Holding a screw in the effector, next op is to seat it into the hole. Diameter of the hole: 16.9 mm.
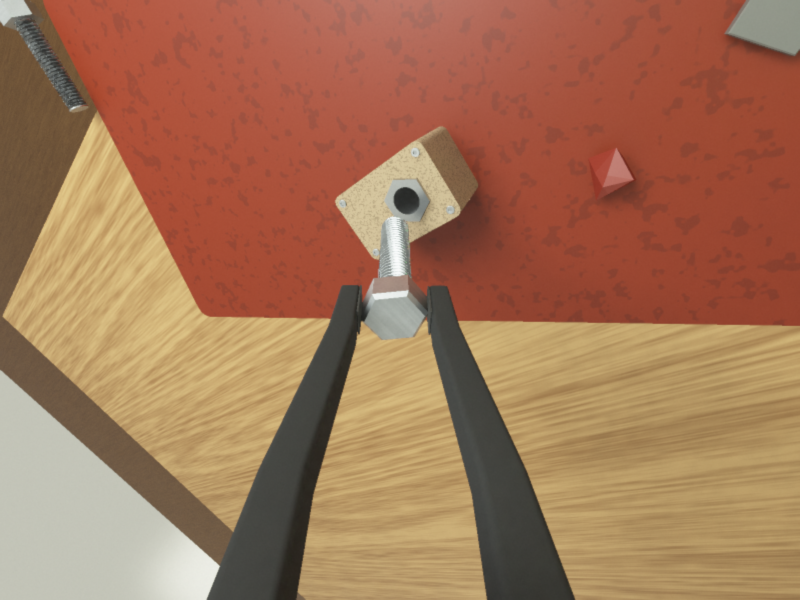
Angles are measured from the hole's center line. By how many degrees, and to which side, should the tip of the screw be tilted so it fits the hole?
21° to the right

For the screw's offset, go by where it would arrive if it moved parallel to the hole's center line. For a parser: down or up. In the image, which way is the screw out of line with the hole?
down

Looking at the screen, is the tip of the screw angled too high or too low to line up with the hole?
Too high

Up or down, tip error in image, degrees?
Up 5°
